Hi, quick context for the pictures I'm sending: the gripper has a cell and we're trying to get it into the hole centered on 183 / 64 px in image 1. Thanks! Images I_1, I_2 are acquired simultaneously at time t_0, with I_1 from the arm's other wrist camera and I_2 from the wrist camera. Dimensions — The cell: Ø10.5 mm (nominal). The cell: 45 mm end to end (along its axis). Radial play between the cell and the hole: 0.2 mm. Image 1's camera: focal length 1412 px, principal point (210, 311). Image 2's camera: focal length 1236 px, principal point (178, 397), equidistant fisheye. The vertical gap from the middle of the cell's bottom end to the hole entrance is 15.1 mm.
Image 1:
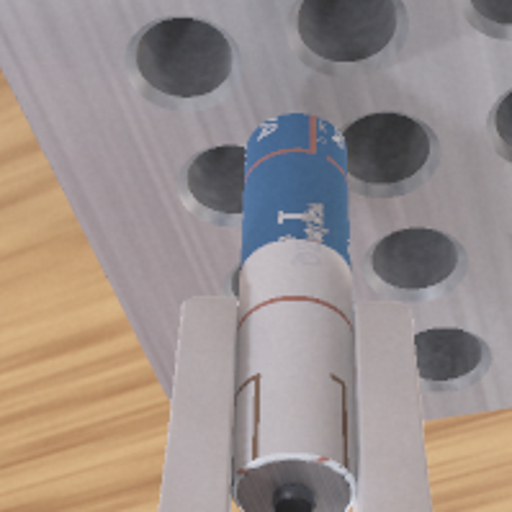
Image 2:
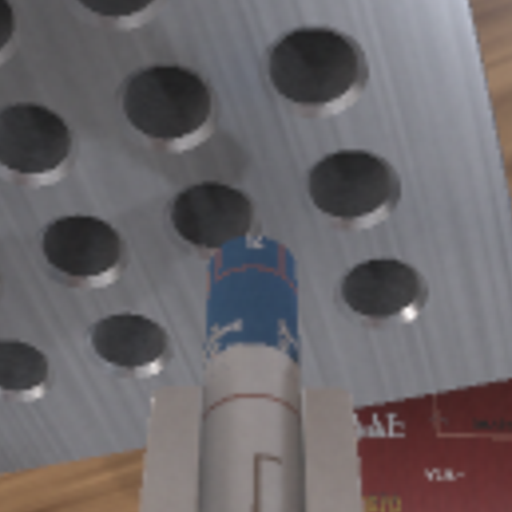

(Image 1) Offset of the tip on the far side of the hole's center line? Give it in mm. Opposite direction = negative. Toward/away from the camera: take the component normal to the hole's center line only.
-1.0

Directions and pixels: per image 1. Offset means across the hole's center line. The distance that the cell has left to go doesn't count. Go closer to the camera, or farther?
Farther.

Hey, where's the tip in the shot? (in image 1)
(296, 150)

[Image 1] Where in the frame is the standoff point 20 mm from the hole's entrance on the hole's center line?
(172, 183)

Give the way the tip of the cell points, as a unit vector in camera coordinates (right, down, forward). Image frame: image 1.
[0.05, -0.72, 0.69]

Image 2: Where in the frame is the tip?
(252, 267)

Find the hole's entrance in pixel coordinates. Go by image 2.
(350, 190)

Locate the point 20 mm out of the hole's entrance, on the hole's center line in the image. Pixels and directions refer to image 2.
(360, 292)

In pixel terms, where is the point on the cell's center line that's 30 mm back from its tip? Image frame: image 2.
(251, 455)

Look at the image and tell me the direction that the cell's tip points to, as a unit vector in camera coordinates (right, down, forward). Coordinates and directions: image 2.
[0.05, -0.72, 0.69]

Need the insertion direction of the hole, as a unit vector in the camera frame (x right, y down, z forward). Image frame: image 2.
[0.05, -0.72, 0.69]

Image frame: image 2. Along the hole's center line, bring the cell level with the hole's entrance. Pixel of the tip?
(252, 192)

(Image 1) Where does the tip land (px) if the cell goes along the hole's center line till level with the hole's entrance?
(296, 63)
